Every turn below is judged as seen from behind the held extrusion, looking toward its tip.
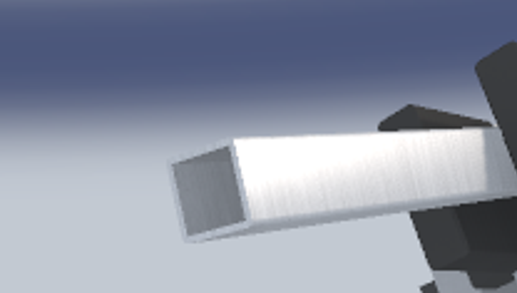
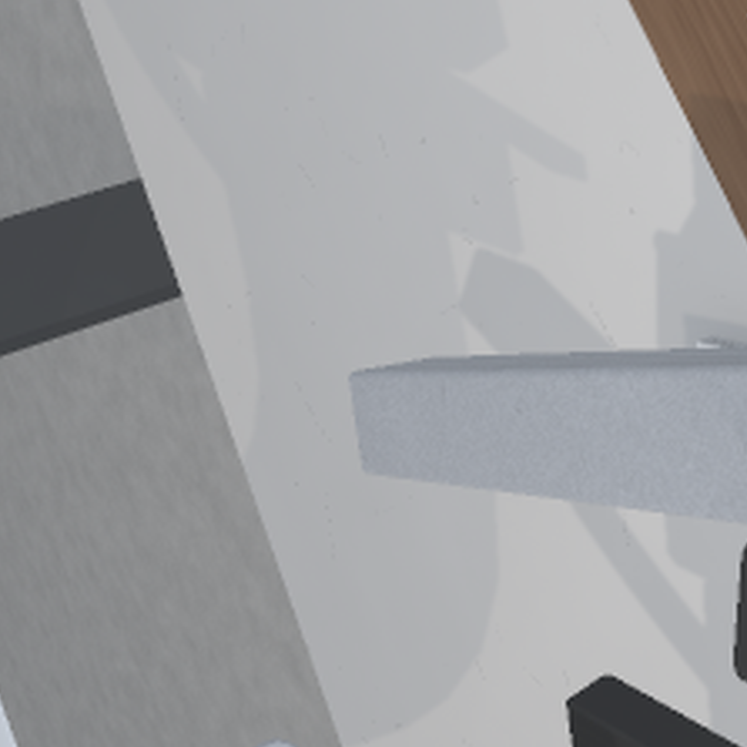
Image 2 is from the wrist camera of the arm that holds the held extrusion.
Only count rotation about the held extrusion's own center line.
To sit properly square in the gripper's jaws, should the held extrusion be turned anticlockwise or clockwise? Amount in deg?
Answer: 13° clockwise
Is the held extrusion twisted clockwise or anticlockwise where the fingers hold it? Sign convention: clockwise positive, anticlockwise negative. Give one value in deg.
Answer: -13
